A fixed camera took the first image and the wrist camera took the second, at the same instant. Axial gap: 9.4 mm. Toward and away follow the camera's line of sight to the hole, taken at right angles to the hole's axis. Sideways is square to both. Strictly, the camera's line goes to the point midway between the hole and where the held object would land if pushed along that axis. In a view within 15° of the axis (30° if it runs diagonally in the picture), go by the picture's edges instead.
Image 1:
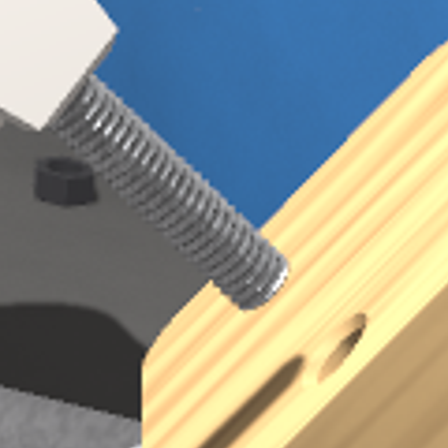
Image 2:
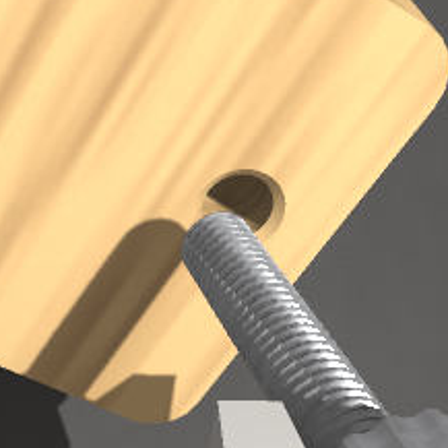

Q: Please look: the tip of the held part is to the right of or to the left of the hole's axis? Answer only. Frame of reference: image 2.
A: Left
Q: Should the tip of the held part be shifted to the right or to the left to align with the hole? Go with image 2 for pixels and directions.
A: Right
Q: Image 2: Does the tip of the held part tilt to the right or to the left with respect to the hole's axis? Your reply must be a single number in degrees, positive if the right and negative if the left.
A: -10
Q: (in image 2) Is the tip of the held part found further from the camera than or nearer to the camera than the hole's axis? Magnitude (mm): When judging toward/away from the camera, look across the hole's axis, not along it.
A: Nearer, 3.1 mm
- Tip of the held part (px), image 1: (264, 285)
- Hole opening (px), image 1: (334, 350)
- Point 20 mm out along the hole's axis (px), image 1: (197, 234)
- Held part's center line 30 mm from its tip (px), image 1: (80, 110)
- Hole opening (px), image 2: (239, 212)
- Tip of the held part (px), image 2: (214, 243)
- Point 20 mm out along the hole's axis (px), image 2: (272, 309)
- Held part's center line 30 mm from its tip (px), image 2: (328, 412)
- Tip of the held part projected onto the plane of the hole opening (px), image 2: (202, 200)
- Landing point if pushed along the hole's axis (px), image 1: (327, 339)
